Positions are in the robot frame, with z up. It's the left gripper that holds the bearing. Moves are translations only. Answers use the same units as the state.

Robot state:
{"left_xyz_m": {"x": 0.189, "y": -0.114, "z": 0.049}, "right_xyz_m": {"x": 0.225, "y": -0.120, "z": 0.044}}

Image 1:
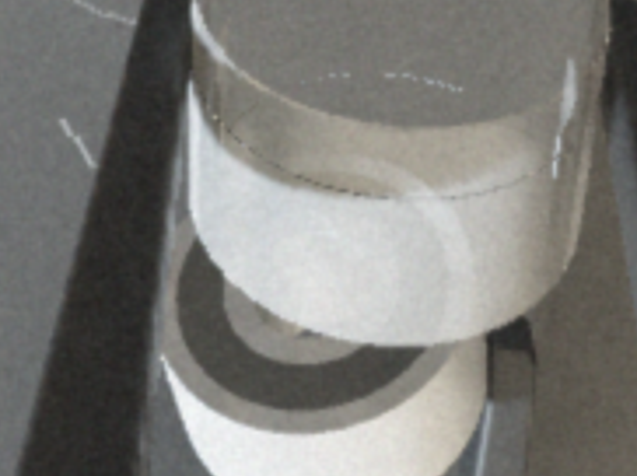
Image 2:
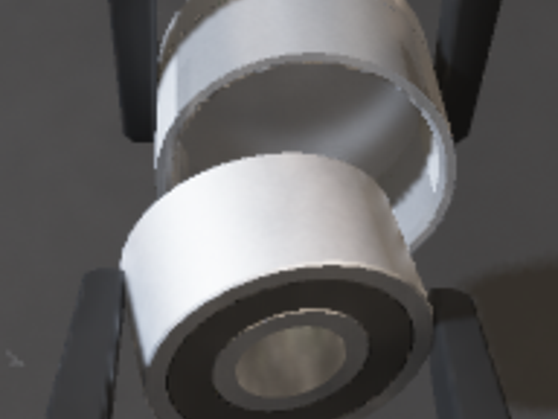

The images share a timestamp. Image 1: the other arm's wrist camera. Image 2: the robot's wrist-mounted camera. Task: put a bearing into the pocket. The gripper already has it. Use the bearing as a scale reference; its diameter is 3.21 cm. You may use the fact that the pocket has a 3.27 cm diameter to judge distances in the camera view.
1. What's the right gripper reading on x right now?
0.225
